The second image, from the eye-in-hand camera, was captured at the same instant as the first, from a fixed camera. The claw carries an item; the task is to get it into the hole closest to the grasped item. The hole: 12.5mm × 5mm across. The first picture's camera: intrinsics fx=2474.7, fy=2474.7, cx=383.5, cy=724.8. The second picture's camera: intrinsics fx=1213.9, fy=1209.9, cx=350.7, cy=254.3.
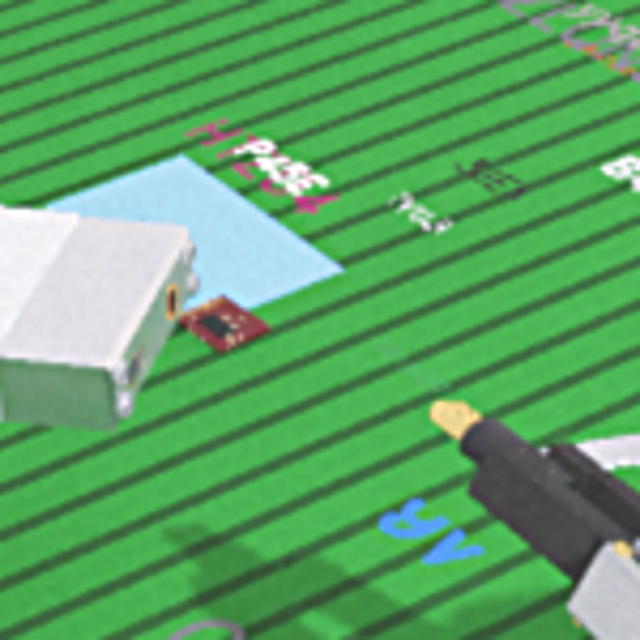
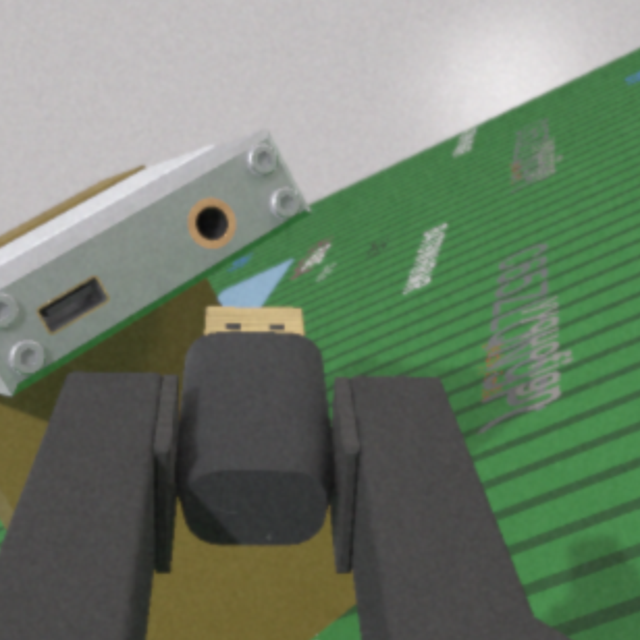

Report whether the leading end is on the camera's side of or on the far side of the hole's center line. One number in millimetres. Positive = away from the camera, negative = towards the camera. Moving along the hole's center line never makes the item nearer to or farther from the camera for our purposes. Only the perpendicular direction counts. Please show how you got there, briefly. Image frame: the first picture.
The first picture: leading end at (445, 409), hole at (135, 366)
The second picture: leading end at (254, 322), hole at (73, 304)
Let g be the gap along the axis, d the offset away from the first picture's camera, and s the offset downward in the first picture
s ≈ 3.1 mm
In the first picture it looks 79.2 mm out along the axis: 0.95 g + 0.31 d = 79.2
In the second picture it looks 22.2 mm out along the axis: 0.25 g + 0.96 d - 0.12 s = 22.2
Solving: g = 82.7 mm, d = 2.0 mm
=> 2.0
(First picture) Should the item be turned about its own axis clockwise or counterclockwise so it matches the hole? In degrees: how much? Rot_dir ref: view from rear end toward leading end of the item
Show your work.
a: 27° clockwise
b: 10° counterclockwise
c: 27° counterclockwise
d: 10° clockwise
Across its leading end, its midline runs from (441, 416) to (449, 401)
Matched to the hole, that would run from (443, 415) to (446, 402)
So it's rolled about 27° clockwise
=> c
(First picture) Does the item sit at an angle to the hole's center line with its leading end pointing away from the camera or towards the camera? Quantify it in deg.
away, 21°
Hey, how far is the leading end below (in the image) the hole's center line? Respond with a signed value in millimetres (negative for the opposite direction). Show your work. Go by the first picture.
Leading end at (445, 409), hole at (135, 366)
Gap along the axis ≈ 82.7 mm
Pushed straight in, it lands at (137, 378)
Its miss has a component of 12.1 px down in the image
Scale that way ≈ 3.85 px/mm
Offset = 12.1 / 3.85 = 3.1 mm
=> 3.1
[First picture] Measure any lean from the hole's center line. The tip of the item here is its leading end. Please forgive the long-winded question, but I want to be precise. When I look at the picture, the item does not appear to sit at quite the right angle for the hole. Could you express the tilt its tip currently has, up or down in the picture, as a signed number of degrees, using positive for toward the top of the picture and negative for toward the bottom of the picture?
+28°
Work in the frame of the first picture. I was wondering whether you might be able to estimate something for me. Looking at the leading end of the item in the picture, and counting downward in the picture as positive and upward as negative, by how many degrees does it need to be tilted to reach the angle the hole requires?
+28°
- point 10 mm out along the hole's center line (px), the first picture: (172, 369)
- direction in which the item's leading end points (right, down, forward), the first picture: [-0.69, -0.60, 0.41]
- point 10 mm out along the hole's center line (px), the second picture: (87, 304)
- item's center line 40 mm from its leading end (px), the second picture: (255, 507)
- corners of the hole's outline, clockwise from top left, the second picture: (37, 310), (95, 276), (108, 299), (51, 333)
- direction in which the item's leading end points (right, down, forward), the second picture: [-0.08, -0.40, 0.91]
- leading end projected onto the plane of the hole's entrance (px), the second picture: (83, 322)
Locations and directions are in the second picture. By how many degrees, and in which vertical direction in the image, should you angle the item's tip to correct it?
27° down
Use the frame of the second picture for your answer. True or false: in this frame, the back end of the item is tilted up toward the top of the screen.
False
